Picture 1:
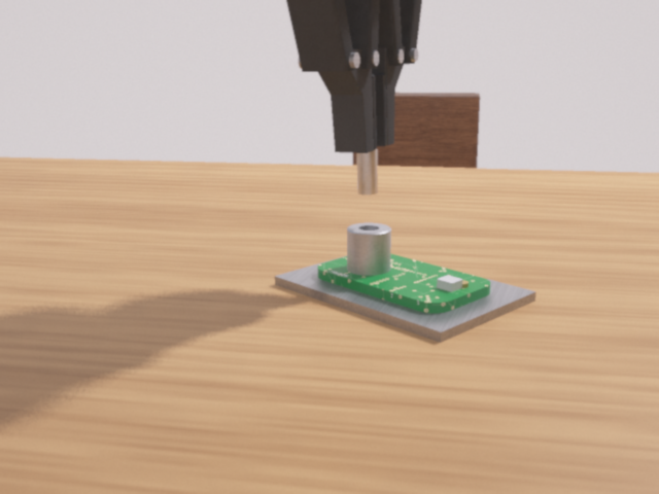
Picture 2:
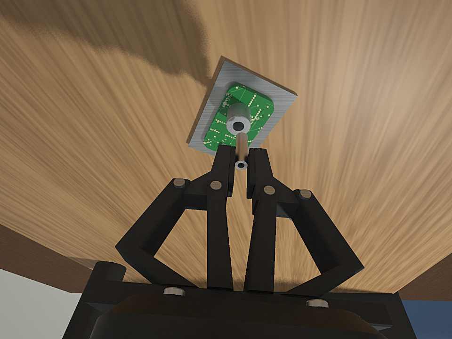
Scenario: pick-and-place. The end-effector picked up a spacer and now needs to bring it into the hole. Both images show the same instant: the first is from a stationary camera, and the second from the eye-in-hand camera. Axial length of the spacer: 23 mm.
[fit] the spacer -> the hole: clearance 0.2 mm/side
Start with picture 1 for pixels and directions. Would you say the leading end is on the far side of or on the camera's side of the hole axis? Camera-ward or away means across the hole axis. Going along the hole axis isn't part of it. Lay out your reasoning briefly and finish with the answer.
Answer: Picture 1: leading end at (367,193), hole at (369,228)
Picture 2: leading end at (241,137), hole at (238,126)
Let g be the gap along the axis, d the offset away from picture 1's camera, and s the offset to the right in picture 1
s ≈ -0.5 mm
In picture 1 it looks 12.1 mm out along the axis: 0.97 g + 0.25 d = 12.1
In picture 2 it looks 2.3 mm across the axis (right is positive): 0.94 d + 0.33 s = 2.3
Solving: g = 11.8 mm, d = 2.6 mm
Answer: Far side

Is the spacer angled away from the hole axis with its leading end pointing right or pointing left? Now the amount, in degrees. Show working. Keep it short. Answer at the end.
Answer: Leading end at (367,193)
10 mm back along its center line: (367,164)
If it were straight, that would be at (368,164)
The difference has a component of 0.9 px left
At about 2.93 px/mm, that's 0.9 / 2.93 = 0.3 mm
Its back end leans asin(0.3 / 10) = 2° that way, so its leading end points right
Answer: Right, 2°

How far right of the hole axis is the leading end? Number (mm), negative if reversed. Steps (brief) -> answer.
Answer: Leading end at (367,193), hole at (369,228)
Gap along the axis ≈ 11.8 mm
Pushed straight in, it lands at (367,226)
Its miss has a component of 1.4 px left
Scale that way ≈ 2.88 px/mm
Offset = 1.4 / 2.88 = 0.5 mm
Answer: -0.5

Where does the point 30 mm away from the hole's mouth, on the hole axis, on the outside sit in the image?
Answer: (369,141)

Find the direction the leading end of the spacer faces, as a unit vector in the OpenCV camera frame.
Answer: [0.04, 0.97, 0.26]

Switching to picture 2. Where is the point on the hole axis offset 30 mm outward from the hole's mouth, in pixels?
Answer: (236,161)

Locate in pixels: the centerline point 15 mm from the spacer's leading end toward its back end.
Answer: (241,154)

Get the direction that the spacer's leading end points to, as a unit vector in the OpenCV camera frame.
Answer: [0.06, -0.72, 0.69]

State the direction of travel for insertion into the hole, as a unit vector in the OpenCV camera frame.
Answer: [0.06, -0.75, 0.66]

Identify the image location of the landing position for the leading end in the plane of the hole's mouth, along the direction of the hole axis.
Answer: (242,124)
